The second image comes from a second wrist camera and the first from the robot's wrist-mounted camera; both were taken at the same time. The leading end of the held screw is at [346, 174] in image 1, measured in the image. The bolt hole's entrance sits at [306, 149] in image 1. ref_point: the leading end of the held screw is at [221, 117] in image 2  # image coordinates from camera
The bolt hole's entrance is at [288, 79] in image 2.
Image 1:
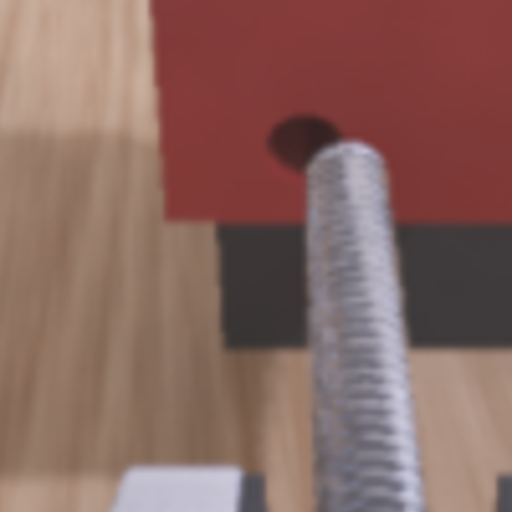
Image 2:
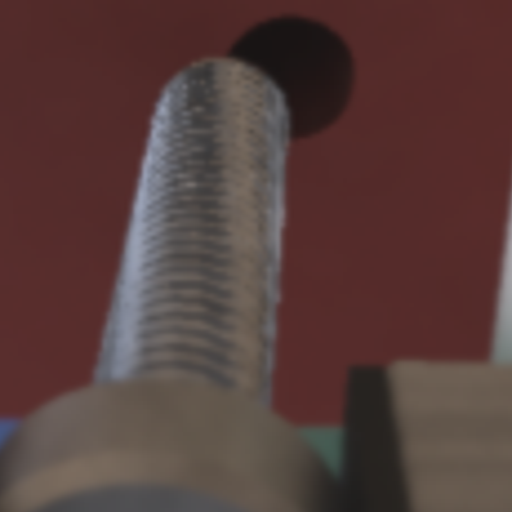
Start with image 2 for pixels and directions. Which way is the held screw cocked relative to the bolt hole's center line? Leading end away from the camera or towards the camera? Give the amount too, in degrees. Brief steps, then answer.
If it were straight, the held screw would be seen about 26° from end-on
It's seen about 23° from end-on
Its back end leans 26 - 23 = 3° towards the camera, so its leading end points away from the camera
=> 3° away
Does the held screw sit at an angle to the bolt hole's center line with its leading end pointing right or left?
Right
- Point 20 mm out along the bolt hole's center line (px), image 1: [295, 257]
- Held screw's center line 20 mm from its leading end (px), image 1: [354, 298]
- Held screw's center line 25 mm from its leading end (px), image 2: [199, 271]
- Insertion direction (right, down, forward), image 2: [-0.01, -0.54, 0.84]
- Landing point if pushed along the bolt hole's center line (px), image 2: [220, 84]
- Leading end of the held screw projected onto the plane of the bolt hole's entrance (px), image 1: [347, 146]
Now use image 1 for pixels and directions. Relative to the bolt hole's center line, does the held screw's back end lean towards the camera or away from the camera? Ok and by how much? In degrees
2° away
